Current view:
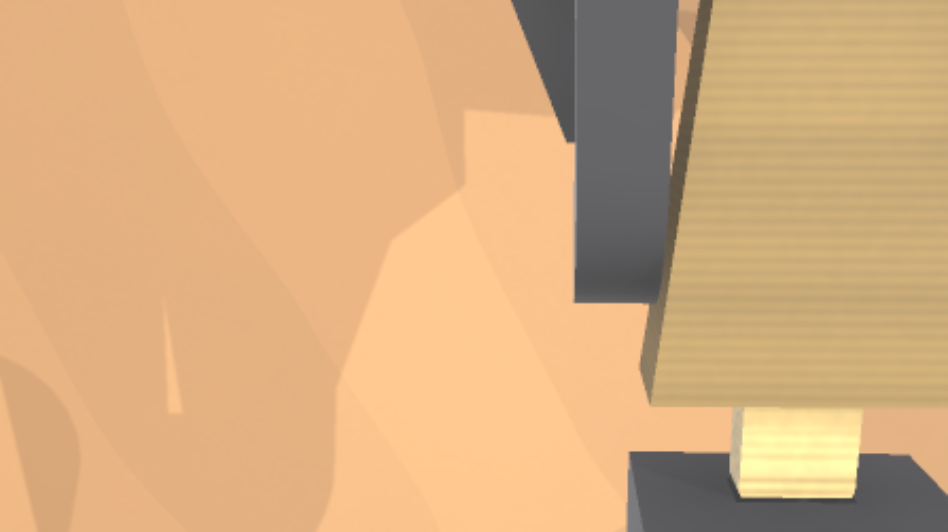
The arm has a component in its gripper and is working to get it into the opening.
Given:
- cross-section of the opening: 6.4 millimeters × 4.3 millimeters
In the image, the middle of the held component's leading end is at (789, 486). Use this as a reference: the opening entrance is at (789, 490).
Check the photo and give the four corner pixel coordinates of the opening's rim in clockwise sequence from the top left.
(726, 478), (840, 479), (857, 503), (736, 501)
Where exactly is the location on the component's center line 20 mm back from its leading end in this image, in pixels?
(819, 99)
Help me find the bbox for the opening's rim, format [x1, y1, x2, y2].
[726, 478, 857, 503]
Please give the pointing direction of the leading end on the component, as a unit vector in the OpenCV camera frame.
[0.00, 0.94, 0.35]
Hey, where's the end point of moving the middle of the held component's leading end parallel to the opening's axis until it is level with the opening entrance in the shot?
(789, 489)
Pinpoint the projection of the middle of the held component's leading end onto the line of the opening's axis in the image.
(790, 487)
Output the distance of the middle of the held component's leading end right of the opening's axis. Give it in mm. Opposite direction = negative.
0.0
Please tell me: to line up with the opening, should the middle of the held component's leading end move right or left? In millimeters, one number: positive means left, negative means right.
0.0
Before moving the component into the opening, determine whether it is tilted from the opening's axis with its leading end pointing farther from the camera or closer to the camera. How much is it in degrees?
0°
